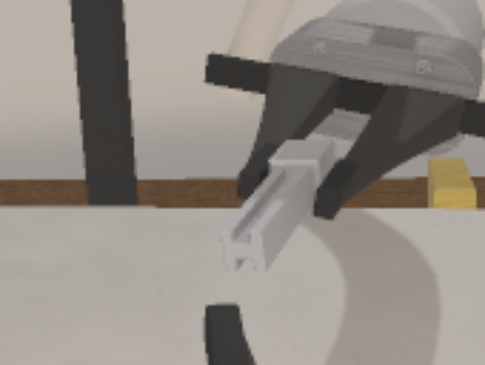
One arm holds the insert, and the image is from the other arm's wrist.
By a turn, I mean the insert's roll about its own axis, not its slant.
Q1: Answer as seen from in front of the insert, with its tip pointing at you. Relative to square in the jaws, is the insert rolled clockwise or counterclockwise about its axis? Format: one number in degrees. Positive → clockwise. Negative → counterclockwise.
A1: -15
